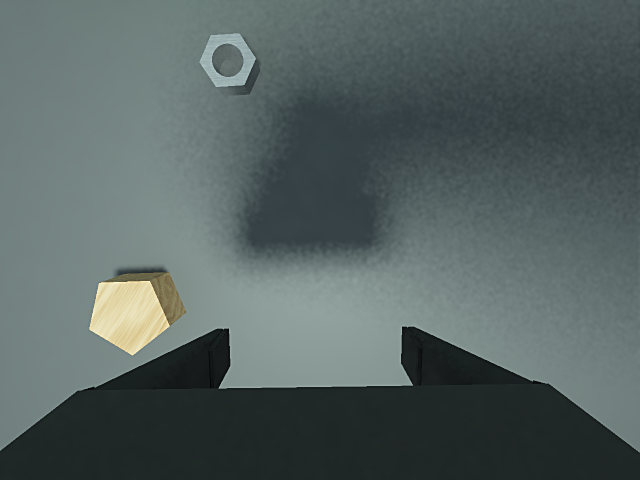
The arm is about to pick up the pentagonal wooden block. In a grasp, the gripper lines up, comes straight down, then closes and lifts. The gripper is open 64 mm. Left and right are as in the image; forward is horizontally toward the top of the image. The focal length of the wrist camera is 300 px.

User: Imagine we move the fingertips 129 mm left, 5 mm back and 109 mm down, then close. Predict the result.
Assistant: It's held firmly, and lifts cleanly.
